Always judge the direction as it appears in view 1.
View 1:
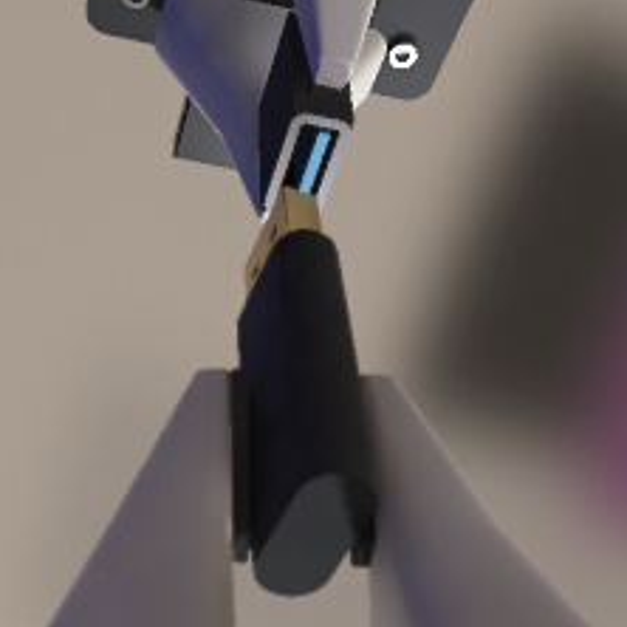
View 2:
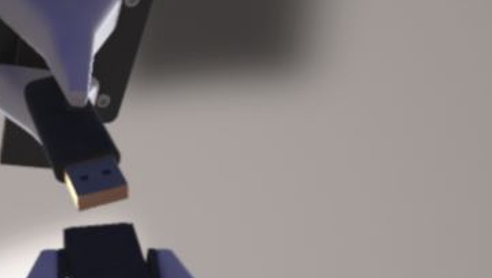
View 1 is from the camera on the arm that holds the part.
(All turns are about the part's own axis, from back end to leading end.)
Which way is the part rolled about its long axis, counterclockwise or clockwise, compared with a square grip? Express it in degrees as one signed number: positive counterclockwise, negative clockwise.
-18.7
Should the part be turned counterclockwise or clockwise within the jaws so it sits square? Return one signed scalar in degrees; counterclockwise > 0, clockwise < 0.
+18.7
